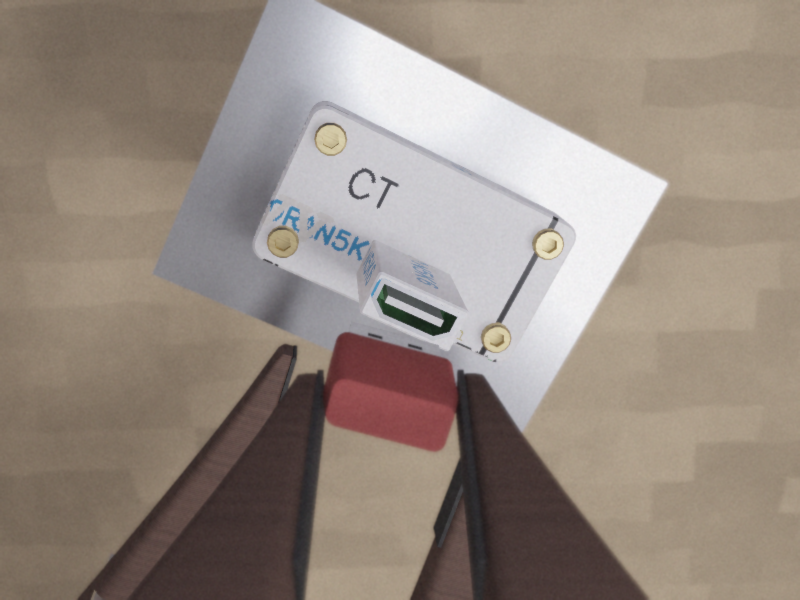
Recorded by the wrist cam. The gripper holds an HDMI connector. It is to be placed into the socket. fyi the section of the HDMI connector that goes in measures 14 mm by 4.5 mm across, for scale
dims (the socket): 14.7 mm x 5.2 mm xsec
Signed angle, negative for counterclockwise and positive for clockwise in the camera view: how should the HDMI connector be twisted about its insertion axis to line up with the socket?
10°
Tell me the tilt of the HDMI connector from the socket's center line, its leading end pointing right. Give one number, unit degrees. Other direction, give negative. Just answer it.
4
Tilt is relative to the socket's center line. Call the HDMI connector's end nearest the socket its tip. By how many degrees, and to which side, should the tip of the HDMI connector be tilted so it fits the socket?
4° to the left
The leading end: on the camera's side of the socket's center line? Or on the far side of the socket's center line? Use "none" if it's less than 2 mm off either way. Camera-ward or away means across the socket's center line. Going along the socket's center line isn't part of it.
camera's side
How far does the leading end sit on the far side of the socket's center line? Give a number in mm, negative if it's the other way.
-3
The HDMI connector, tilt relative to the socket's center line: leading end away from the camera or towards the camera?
away
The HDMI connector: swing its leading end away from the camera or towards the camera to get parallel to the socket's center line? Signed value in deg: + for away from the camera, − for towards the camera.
-3
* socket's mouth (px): x=414, y=312
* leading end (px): x=391, y=345
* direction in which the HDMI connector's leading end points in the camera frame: [0.00, -0.27, 0.96]
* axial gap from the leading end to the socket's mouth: 20 mm
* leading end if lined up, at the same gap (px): x=427, y=354
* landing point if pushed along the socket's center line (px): x=383, y=305
